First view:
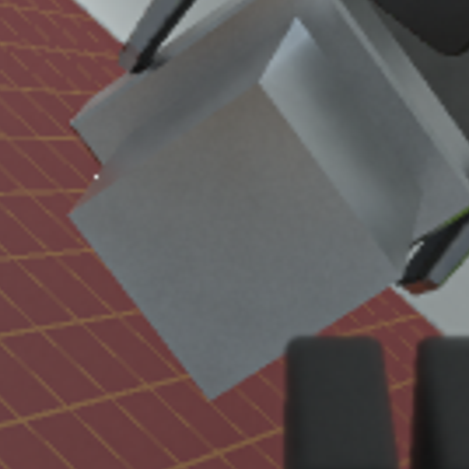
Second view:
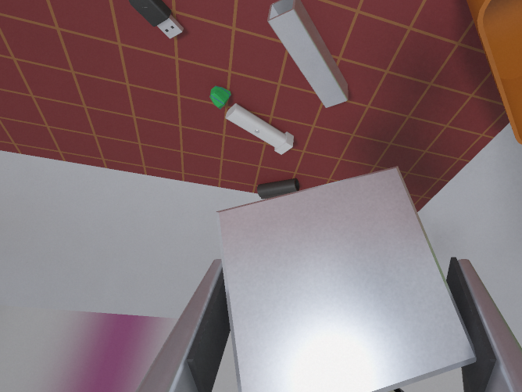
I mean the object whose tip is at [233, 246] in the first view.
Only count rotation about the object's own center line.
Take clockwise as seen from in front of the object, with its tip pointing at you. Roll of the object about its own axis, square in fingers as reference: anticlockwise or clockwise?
Clockwise
